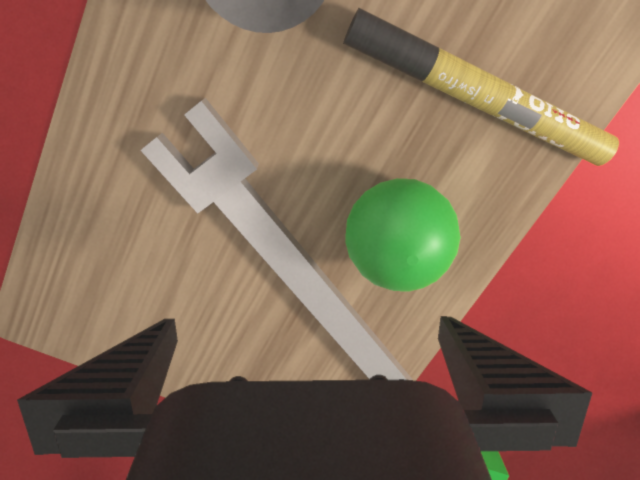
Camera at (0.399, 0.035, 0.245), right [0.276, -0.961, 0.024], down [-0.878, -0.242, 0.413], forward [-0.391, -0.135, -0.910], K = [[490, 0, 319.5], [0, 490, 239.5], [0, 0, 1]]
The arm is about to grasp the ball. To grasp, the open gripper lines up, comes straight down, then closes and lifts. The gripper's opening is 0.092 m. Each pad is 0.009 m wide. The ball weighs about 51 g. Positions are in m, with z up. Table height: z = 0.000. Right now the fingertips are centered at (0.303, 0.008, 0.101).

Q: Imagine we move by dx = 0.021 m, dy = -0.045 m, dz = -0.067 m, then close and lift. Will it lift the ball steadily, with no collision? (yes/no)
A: yes

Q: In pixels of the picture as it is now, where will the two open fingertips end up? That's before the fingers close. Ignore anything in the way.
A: (314, 231) and (508, 230)

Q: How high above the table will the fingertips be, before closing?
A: 0.034 m

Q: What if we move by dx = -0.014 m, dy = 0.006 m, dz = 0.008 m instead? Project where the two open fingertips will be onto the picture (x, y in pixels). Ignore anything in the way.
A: (147, 373) and (414, 370)

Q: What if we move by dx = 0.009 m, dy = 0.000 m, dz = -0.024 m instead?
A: (195, 274) and (432, 272)

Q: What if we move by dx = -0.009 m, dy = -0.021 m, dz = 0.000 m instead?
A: (230, 363) and (482, 360)
